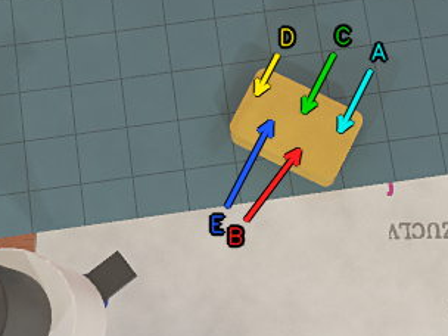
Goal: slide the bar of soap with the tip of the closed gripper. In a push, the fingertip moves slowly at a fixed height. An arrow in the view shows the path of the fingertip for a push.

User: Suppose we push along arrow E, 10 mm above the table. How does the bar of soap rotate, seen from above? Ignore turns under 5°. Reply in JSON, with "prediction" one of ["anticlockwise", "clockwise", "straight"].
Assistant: {"prediction": "clockwise"}

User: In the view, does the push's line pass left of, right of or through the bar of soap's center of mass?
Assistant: Left of it

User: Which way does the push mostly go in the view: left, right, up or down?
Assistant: up

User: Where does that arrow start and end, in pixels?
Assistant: From (227, 205) to (270, 122)
